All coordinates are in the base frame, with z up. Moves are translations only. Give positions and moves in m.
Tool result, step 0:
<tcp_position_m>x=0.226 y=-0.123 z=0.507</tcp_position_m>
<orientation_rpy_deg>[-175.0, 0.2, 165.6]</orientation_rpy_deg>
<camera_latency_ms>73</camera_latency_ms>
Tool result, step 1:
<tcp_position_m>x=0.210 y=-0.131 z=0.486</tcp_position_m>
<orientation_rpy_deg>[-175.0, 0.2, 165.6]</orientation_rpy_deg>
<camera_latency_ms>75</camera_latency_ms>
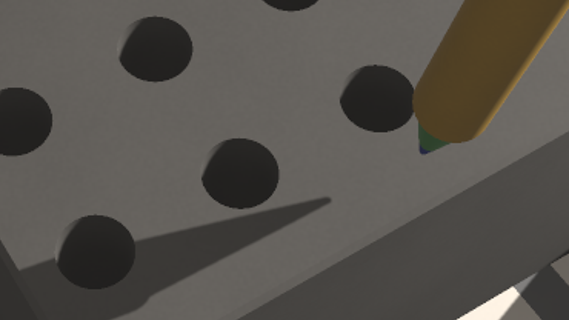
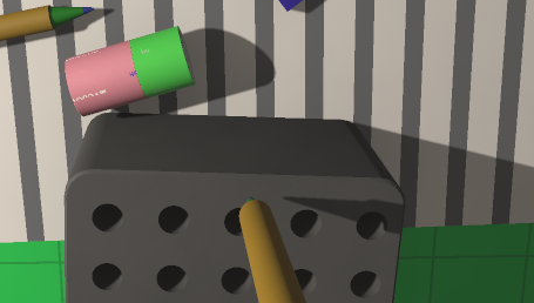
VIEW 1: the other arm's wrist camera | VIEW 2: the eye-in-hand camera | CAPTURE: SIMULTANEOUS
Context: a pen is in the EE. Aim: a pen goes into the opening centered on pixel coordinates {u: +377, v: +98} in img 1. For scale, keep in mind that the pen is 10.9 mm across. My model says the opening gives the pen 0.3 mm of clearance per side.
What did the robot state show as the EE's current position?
x=0.210 y=-0.131 z=0.486
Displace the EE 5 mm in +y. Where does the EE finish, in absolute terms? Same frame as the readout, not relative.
x=0.210 y=-0.126 z=0.486
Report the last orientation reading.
[-175.0, 0.2, 165.6]
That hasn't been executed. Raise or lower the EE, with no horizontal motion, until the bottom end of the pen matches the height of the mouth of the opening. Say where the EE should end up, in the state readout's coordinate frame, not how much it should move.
x=0.210 y=-0.131 z=0.478
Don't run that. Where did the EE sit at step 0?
x=0.226 y=-0.123 z=0.507
